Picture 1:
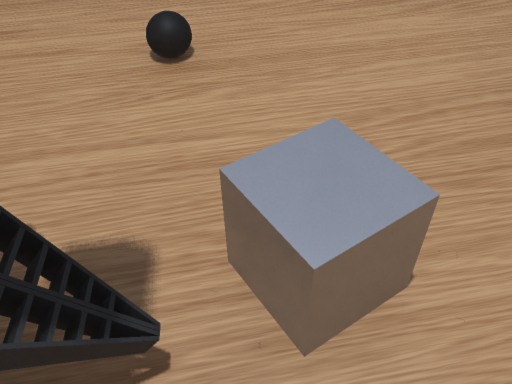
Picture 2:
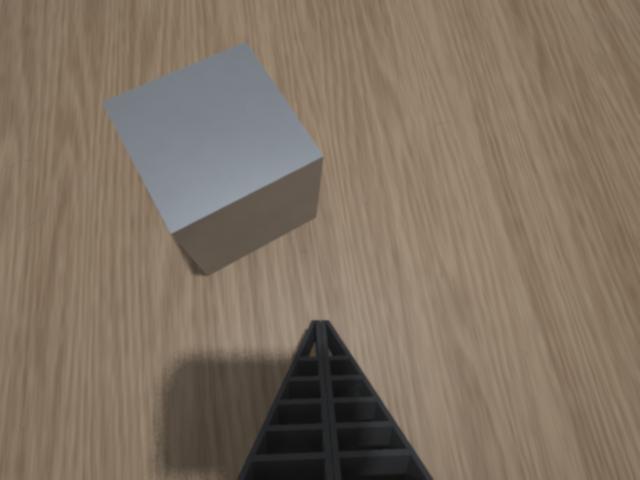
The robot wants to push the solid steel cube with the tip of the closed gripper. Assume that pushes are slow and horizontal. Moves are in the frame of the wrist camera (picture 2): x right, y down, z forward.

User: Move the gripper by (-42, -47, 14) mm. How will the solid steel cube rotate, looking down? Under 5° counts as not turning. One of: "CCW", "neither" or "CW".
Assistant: CW

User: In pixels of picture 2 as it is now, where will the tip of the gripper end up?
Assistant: (213, 202)

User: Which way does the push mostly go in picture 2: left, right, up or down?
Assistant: up

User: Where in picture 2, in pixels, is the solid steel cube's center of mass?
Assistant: (225, 168)

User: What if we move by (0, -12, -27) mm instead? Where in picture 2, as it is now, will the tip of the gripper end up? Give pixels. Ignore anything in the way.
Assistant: (319, 310)
